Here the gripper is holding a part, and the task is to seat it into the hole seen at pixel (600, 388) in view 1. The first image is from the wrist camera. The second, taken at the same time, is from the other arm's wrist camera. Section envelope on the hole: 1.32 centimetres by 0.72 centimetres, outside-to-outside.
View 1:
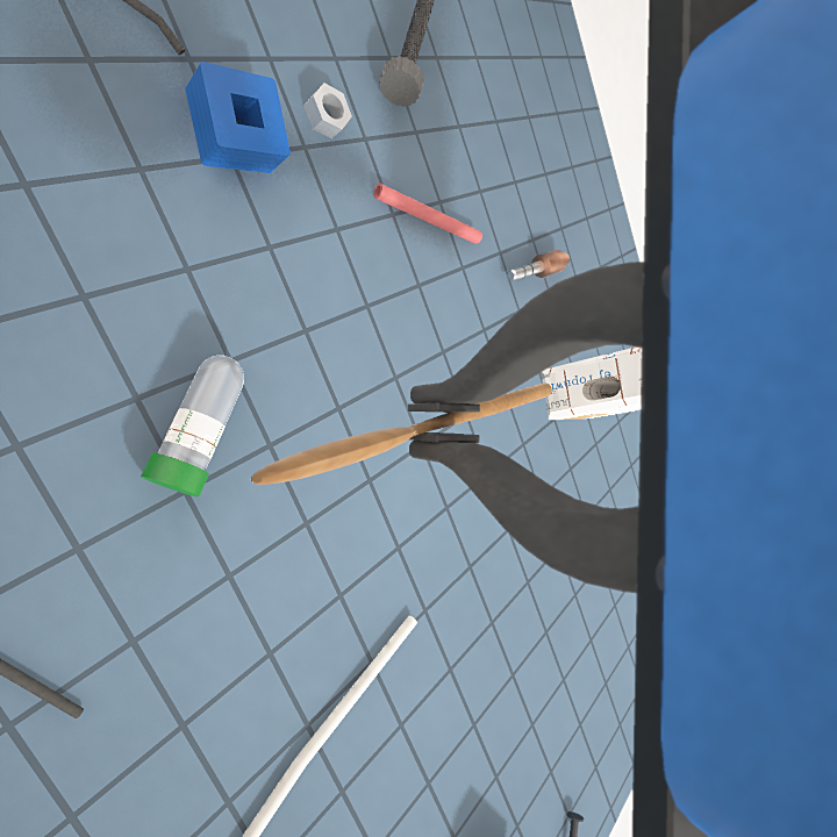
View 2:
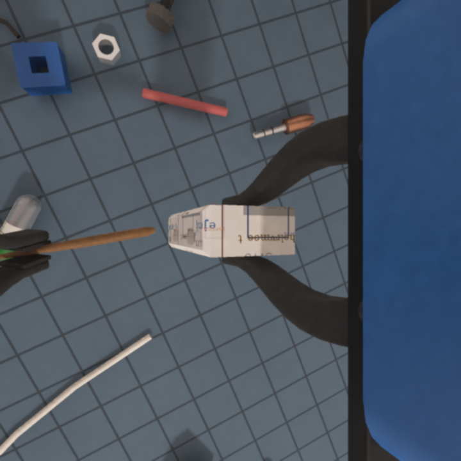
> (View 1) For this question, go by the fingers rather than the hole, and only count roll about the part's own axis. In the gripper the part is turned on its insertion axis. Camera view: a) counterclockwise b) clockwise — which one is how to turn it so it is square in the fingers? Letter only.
b

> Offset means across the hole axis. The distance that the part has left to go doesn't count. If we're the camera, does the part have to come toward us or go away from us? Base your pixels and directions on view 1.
toward us

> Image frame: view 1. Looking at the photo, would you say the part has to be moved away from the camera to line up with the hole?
No

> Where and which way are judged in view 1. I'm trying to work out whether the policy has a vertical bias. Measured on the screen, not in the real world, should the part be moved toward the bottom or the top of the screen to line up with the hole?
Top

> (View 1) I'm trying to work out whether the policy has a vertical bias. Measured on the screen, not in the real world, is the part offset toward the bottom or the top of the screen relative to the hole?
Bottom

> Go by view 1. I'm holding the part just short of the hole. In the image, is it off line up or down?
down

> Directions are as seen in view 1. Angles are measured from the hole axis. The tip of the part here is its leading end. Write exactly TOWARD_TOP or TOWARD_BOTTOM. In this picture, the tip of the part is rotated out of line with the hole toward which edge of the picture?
TOWARD_TOP

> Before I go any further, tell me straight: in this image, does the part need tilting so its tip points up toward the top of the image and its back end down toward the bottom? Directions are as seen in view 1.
No
